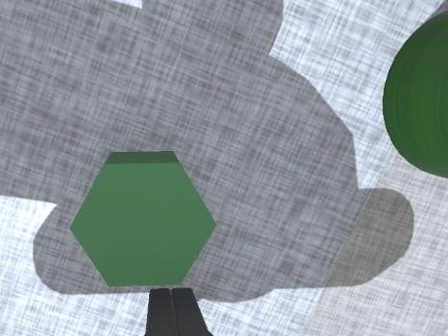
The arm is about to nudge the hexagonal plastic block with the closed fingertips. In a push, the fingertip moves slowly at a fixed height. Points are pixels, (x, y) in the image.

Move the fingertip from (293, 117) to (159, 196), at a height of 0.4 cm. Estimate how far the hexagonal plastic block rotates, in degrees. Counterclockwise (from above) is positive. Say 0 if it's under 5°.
0
